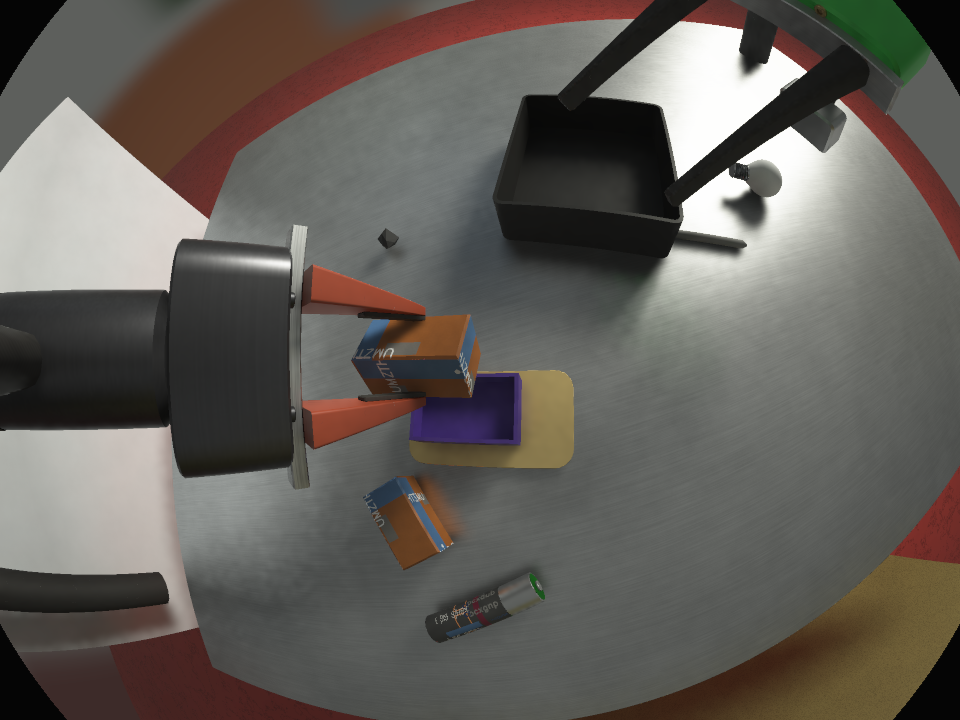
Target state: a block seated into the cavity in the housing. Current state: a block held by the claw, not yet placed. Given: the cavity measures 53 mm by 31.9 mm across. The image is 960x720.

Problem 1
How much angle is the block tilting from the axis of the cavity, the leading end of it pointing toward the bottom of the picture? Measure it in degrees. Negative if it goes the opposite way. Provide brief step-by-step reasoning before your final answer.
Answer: Leading end at (426, 376)
20 mm back along its center line: (412, 343)
If it were straight, that would be at (408, 362)
The difference has a component of 21.0 px toward the top of the picture
At about 2.41 px/mm, that's 21.0 / 2.41 = 8.7 mm
Its rear end leans asin(8.7 / 20) = 26° that way, so its leading end points toward the bottom of the picture
=> 26

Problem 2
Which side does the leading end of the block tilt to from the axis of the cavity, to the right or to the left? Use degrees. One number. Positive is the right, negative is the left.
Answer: -1

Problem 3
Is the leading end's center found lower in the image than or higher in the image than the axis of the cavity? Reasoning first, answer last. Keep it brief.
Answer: Leading end at (426, 376), cavity at (462, 407)
Gap along the axis ≈ 31.2 mm
Pushed straight in, it lands at (448, 391)
Its miss has a component of 16.9 px toward the top of the picture
Scale that way ≈ 1.89 px/mm
Offset = 16.9 / 1.89 = 8.9 mm
=> Higher

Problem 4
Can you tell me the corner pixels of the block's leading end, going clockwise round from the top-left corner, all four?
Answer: (391, 358), (478, 356), (470, 397), (376, 394)

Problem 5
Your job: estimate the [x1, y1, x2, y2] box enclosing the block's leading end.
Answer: [376, 356, 478, 397]

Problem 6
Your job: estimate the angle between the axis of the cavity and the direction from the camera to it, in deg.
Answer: 18

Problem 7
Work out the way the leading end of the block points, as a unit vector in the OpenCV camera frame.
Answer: [0.18, 0.68, 0.71]

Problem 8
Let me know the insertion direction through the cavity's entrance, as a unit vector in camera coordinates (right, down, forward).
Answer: [0.22, 0.30, 0.93]

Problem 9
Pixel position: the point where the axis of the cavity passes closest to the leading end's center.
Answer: (443, 395)
